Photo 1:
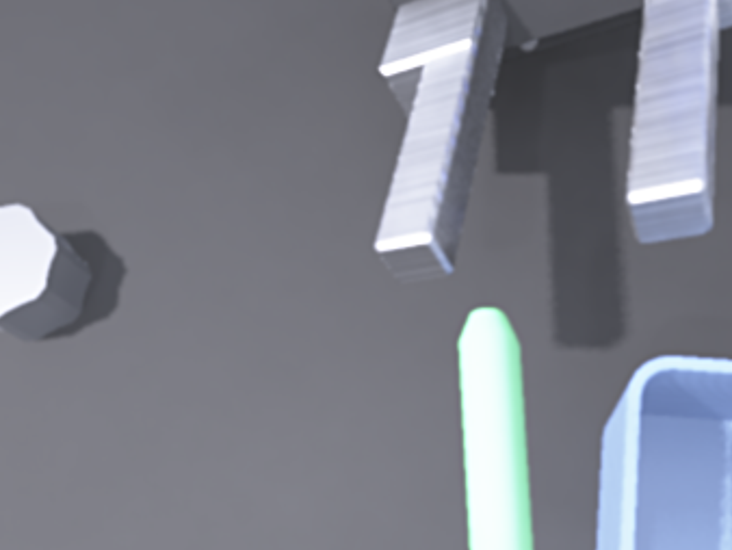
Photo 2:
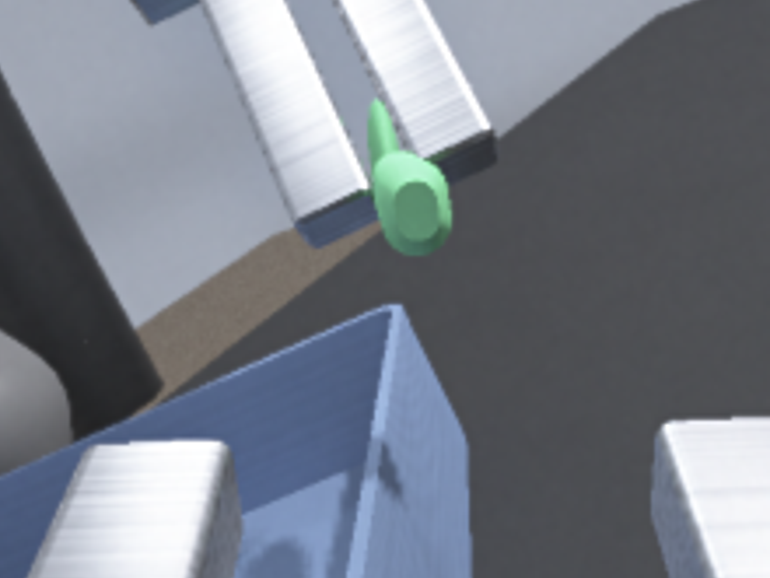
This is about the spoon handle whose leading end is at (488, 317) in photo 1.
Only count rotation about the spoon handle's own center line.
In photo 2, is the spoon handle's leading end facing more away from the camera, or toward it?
toward

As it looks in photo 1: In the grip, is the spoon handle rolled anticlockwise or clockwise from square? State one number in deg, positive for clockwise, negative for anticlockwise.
-17

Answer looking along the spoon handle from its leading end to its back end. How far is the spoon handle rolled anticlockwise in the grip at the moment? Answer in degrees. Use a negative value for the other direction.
-17

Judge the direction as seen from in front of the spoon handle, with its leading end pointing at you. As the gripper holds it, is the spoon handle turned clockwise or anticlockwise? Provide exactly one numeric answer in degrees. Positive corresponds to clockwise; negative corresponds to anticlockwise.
17

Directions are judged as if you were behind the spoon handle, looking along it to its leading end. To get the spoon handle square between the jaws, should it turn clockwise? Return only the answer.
yes
